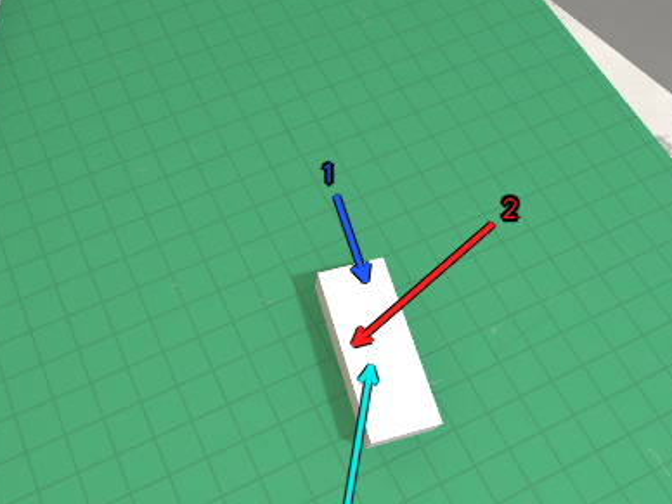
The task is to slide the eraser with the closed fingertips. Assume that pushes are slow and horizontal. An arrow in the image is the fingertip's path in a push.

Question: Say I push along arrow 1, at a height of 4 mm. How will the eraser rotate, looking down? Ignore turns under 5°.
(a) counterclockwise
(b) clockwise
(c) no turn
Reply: c
